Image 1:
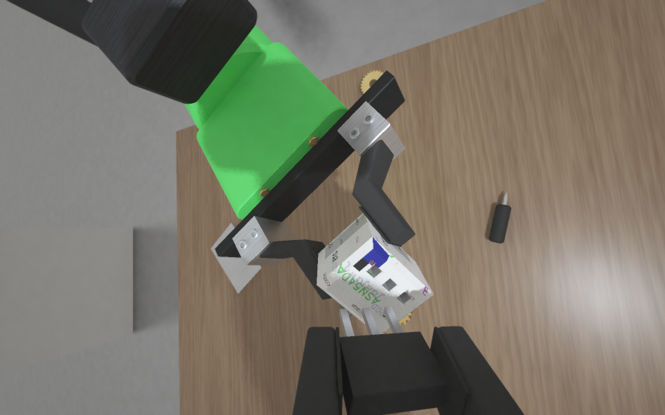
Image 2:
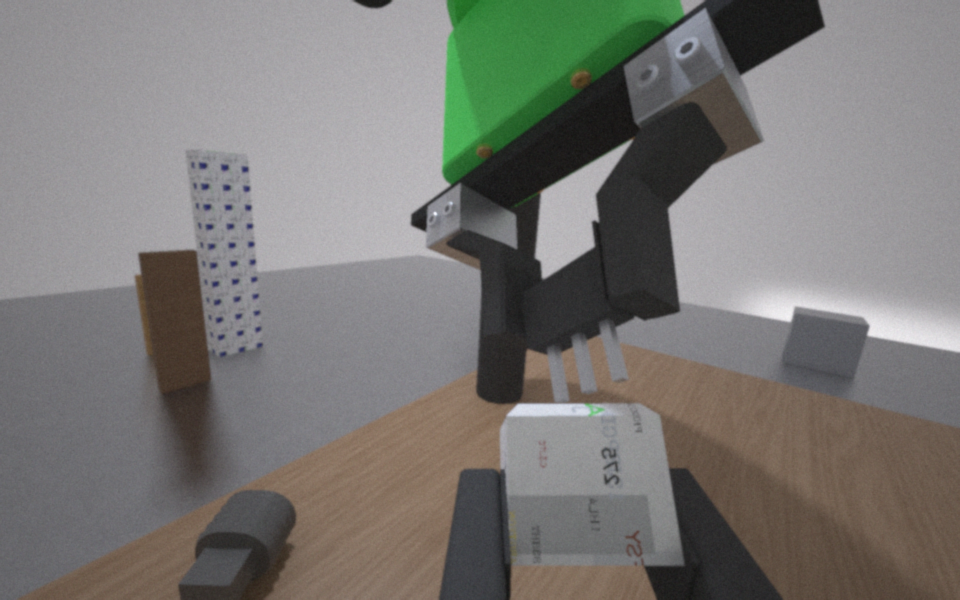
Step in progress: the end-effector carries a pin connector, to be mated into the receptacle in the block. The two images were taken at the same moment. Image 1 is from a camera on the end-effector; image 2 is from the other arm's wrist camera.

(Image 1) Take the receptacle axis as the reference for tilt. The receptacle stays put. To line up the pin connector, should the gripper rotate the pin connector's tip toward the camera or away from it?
Rotate the tip 7° away from the camera.
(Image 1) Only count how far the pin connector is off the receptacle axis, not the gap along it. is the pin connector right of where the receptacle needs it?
no
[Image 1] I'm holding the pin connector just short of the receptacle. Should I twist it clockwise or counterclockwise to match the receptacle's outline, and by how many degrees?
Clockwise, 39 degrees.
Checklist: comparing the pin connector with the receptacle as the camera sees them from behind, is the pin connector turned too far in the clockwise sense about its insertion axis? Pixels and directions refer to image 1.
No
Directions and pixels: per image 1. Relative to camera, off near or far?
Far
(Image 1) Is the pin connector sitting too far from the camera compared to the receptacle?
Yes
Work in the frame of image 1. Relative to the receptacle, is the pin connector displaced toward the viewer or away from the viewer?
Away from the viewer
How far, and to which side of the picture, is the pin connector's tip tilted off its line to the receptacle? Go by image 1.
7° to the left
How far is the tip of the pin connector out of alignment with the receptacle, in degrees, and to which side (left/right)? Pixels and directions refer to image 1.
7 degrees, left
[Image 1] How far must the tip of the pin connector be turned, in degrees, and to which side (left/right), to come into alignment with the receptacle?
7 degrees, right
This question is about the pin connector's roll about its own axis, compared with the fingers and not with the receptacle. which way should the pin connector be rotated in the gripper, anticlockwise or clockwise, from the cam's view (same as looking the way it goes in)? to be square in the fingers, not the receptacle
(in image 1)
anticlockwise
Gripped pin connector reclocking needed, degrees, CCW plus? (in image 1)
+5°
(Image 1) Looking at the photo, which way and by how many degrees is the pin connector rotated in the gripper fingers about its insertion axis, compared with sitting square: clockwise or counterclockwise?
clockwise, 5°
